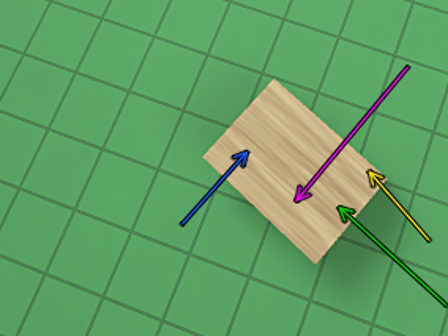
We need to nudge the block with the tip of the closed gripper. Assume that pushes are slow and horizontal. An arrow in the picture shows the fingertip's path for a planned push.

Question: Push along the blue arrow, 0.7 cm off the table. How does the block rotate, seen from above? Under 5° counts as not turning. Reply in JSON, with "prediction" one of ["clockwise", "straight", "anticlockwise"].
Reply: {"prediction": "clockwise"}
